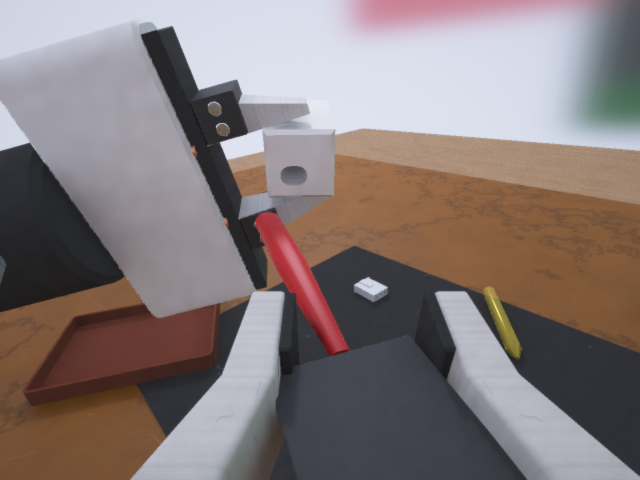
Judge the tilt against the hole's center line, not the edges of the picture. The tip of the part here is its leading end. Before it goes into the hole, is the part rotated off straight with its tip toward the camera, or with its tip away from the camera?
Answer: It's rotated with its tip away from the camera.
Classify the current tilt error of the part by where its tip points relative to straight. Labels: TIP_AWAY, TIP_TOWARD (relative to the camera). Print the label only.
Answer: TIP_AWAY
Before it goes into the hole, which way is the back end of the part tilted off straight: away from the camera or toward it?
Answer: The back end is tilted 9° toward the camera.
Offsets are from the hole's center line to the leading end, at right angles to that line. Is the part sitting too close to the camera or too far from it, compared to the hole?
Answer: Too far
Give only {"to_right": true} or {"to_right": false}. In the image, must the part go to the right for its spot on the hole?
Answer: {"to_right": true}
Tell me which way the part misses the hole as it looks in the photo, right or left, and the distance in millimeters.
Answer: Left, 9.3 millimeters
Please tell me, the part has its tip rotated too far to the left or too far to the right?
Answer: Too far to the left.
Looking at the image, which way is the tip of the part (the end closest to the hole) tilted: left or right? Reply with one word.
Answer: left
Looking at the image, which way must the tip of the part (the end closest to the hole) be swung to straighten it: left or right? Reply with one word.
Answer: right
